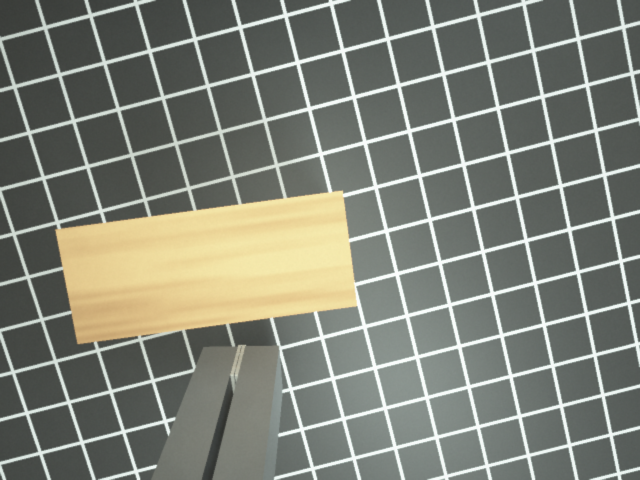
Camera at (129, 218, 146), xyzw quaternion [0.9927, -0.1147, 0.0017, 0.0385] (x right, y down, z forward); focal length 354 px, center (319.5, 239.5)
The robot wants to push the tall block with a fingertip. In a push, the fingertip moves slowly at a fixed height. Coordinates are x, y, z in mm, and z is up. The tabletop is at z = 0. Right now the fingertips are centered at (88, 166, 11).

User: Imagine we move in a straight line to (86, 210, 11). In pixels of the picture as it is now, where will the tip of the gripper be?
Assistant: (210, 259)

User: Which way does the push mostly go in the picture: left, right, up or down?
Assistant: up

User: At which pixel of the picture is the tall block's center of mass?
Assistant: (242, 250)

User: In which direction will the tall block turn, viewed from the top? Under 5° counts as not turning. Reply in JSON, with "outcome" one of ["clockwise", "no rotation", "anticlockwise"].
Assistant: {"outcome": "clockwise"}

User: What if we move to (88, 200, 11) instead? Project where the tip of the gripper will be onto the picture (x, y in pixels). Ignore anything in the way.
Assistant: (223, 284)

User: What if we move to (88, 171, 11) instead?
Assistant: (241, 354)
